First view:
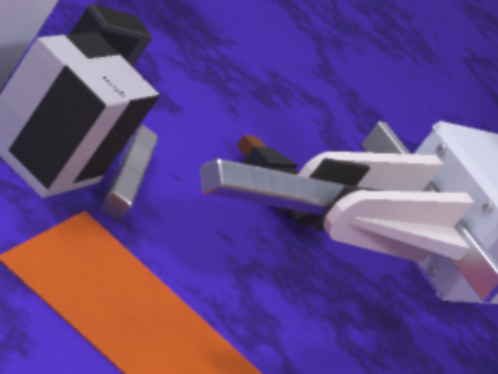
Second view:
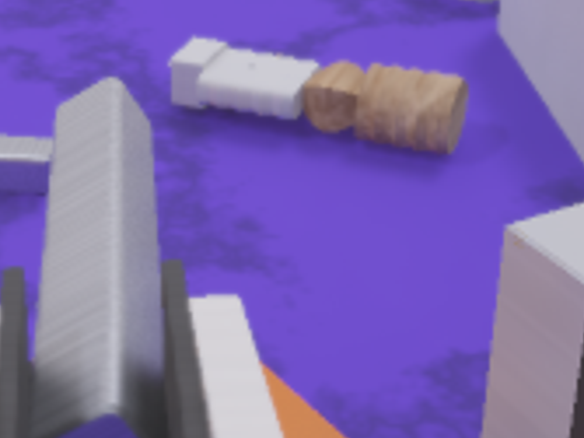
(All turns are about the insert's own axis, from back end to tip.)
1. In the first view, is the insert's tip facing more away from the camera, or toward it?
toward

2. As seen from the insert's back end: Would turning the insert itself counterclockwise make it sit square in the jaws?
no

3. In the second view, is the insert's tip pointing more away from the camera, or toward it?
away

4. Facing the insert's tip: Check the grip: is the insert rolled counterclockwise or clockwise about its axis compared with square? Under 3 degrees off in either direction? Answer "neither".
clockwise

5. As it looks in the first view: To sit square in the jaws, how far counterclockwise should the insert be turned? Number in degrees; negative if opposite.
+31

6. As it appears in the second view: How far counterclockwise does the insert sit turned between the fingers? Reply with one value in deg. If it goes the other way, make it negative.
+31
